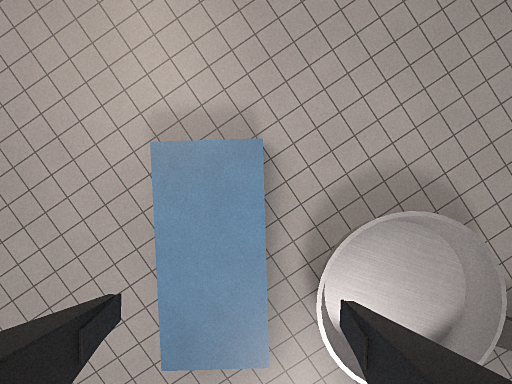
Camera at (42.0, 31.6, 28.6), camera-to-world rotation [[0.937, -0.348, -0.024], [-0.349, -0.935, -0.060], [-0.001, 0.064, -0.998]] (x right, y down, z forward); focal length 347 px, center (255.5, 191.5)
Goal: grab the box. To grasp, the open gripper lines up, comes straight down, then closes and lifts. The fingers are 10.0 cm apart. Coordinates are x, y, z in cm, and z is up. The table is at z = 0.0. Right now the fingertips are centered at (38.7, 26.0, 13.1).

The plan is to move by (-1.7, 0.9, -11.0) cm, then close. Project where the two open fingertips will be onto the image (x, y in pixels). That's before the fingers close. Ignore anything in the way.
(151, 248) and (280, 251)

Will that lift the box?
Yes
